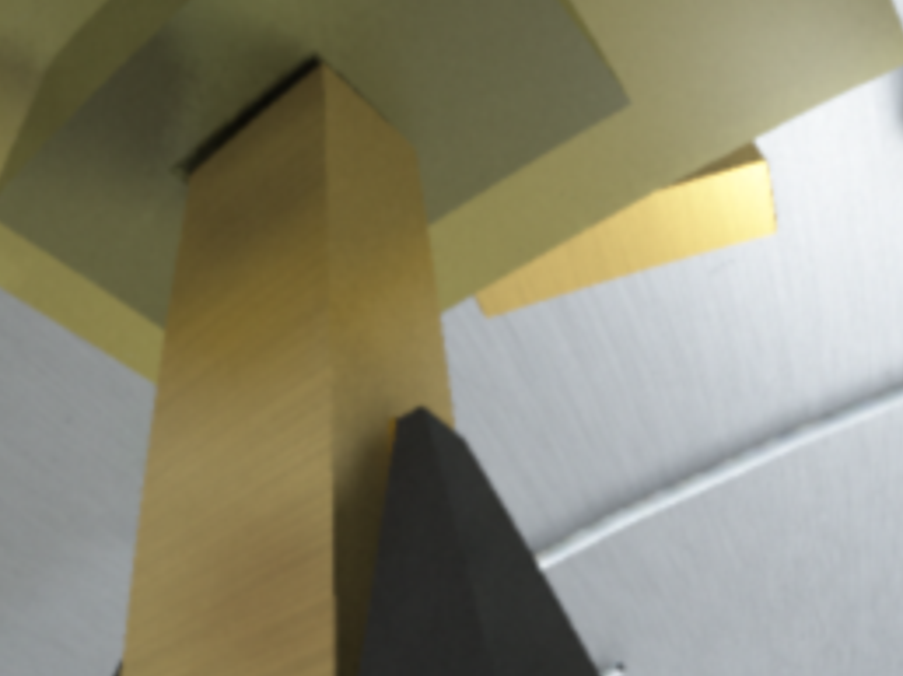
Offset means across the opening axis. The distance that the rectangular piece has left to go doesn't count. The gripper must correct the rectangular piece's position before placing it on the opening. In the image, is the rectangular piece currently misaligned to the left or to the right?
To the right
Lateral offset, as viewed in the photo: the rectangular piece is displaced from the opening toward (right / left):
Right
